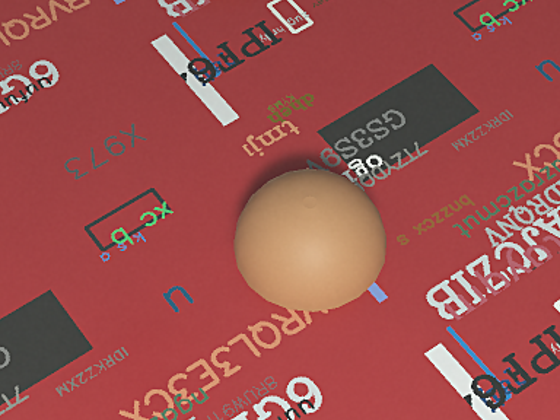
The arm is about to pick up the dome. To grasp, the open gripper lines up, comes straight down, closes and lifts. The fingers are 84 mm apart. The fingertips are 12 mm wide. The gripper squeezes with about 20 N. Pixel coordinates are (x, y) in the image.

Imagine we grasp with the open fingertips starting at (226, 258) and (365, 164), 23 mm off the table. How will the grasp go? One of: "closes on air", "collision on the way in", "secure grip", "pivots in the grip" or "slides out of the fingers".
slides out of the fingers
